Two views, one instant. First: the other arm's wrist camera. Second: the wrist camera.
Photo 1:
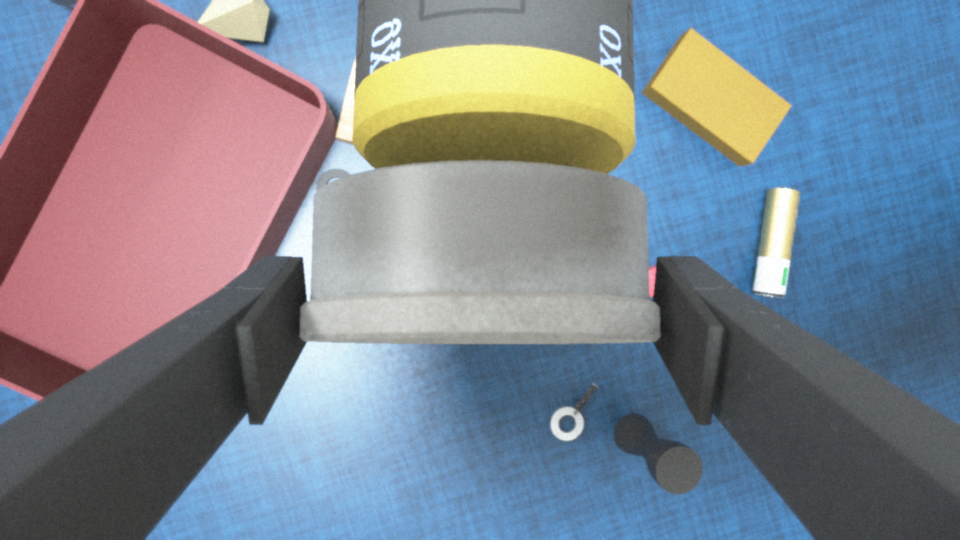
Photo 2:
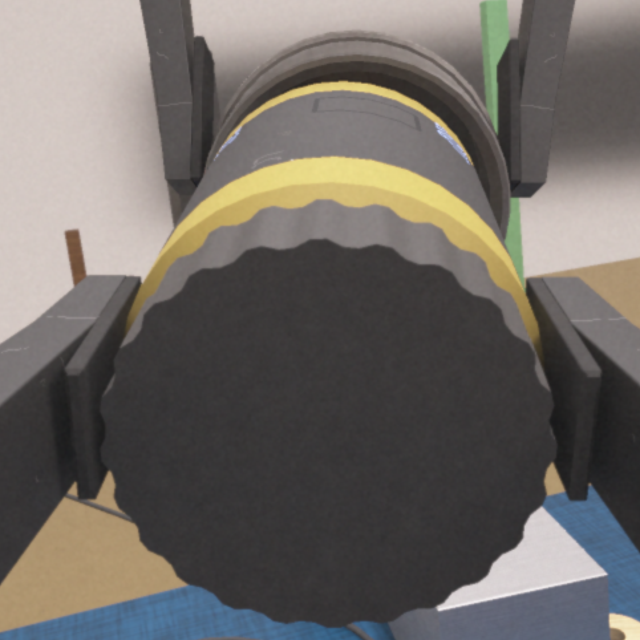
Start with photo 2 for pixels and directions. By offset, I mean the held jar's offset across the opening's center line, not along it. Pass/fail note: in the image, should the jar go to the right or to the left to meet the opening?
To the right
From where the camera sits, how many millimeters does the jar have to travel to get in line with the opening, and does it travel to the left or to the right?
2 mm, to the right
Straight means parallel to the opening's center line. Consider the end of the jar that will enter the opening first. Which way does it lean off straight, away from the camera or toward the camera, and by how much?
Toward the camera, 2°
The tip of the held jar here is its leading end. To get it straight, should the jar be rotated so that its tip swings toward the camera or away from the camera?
Away from the camera
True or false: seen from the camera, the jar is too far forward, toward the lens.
True
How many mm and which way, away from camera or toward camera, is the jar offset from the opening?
1 mm toward the camera.
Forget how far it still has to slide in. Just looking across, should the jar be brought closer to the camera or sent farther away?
farther away
